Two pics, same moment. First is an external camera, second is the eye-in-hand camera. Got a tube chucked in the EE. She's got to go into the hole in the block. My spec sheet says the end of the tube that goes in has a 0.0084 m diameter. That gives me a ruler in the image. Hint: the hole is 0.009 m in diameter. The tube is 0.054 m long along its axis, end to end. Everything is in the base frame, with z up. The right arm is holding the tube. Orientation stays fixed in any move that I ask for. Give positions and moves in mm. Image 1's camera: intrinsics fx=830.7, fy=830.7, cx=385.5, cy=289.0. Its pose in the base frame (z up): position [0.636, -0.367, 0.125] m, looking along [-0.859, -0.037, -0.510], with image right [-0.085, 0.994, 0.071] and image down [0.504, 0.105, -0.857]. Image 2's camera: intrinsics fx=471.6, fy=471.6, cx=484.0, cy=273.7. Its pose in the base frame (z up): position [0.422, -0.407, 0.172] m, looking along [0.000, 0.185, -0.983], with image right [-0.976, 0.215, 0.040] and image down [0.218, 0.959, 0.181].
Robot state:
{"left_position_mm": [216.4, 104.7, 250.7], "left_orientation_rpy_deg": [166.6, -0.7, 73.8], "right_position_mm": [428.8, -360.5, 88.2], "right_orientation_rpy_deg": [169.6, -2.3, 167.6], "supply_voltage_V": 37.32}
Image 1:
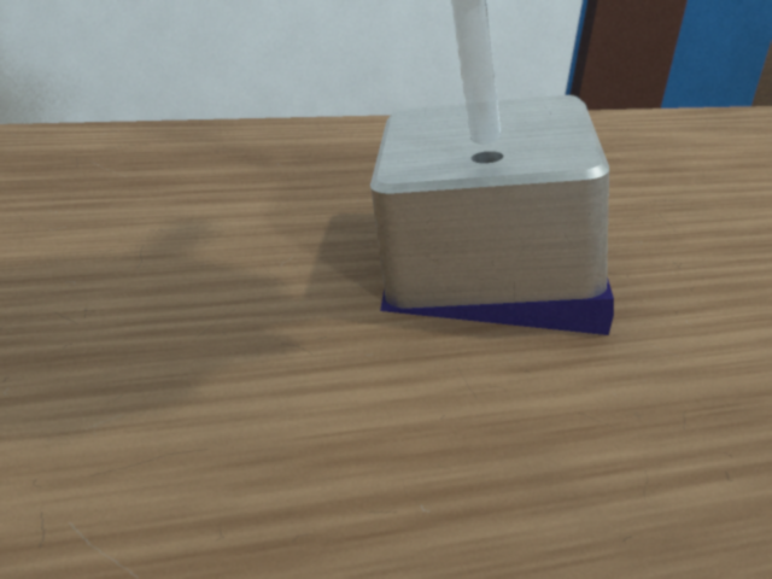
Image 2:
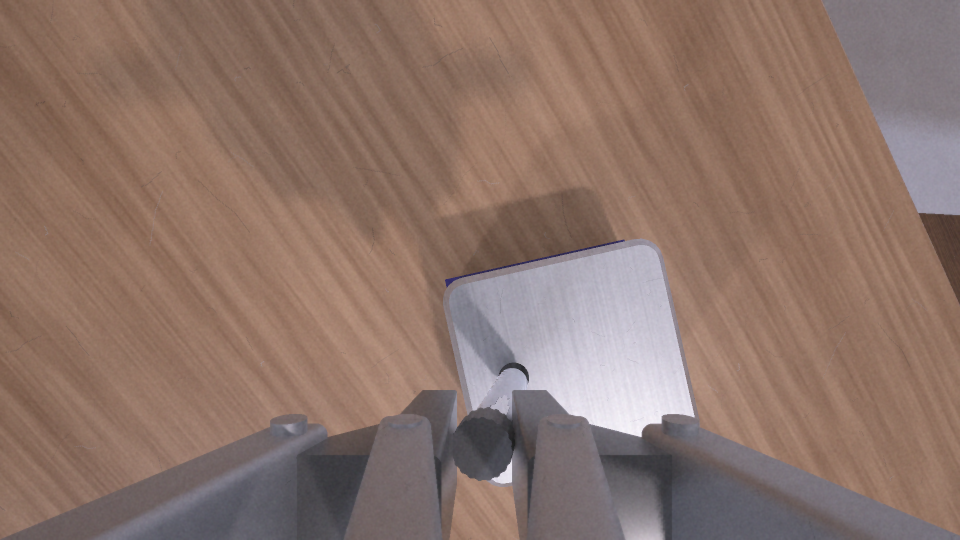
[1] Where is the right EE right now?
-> [428.8, -360.5, 88.2]

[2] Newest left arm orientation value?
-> [166.6, -0.7, 73.8]

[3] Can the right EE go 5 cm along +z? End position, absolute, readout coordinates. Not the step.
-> [428.8, -360.5, 138.2]
